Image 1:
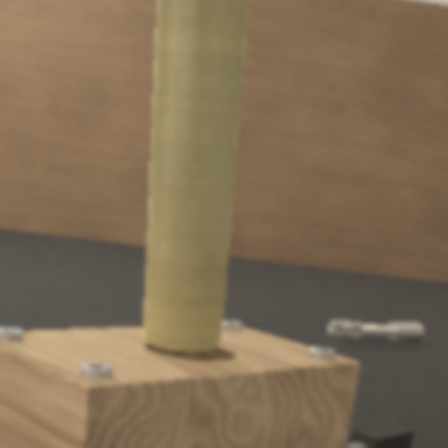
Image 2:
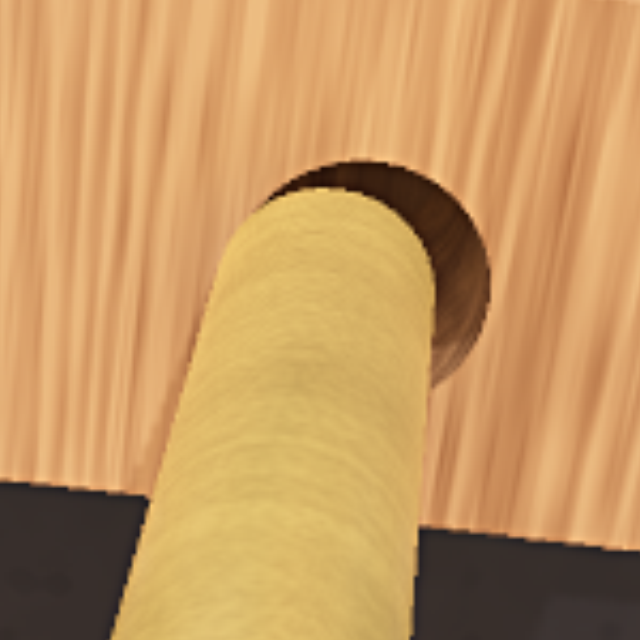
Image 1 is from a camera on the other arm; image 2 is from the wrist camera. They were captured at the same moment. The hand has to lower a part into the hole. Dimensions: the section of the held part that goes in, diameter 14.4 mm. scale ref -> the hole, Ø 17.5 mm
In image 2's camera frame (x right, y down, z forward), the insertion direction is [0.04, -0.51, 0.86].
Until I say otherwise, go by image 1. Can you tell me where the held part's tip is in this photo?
[182, 340]
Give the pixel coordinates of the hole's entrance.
[190, 350]
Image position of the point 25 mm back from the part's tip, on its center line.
[191, 195]
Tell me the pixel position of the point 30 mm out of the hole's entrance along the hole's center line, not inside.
[209, 178]
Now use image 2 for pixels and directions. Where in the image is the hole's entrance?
[358, 290]
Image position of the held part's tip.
[324, 295]
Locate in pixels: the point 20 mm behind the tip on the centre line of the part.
[302, 418]
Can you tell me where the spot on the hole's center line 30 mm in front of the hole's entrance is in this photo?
[371, 474]
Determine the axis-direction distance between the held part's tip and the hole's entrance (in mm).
2.0
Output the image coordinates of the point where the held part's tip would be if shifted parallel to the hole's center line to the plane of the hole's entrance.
[324, 284]
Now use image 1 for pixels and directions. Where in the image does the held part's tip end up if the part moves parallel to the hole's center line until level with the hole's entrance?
[181, 350]
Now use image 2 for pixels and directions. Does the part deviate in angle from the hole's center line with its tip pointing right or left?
right
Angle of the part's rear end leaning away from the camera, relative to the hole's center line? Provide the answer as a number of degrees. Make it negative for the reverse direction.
1
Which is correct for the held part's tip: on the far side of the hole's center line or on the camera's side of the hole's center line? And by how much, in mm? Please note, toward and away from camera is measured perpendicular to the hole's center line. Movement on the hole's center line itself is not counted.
0.5 mm to the camera's side
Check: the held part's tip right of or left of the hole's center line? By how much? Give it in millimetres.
2.3 mm left
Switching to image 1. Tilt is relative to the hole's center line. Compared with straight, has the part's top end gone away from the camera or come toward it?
Toward
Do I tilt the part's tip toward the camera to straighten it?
Yes.
